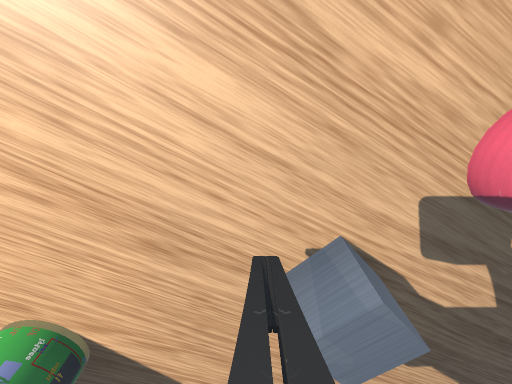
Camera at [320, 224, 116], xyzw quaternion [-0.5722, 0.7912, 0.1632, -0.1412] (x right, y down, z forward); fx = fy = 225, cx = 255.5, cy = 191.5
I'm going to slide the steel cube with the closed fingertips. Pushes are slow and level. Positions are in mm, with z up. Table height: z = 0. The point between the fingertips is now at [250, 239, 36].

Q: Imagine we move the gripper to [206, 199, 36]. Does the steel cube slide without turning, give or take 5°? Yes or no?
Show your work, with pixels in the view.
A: The push goes from [265, 258] to [363, 301].
In the view, it goes mostly right.
The center of mass is at [344, 308]. Projected to the push's height, it's at [352, 325].
The push's line passes above the center of mass.
Pushing right, above the center of mass, turns it clockwise.
Answer: No

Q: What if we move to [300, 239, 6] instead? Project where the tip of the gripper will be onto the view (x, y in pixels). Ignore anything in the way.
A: [231, 141]

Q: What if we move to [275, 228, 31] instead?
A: [272, 200]

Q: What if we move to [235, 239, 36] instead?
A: [274, 282]
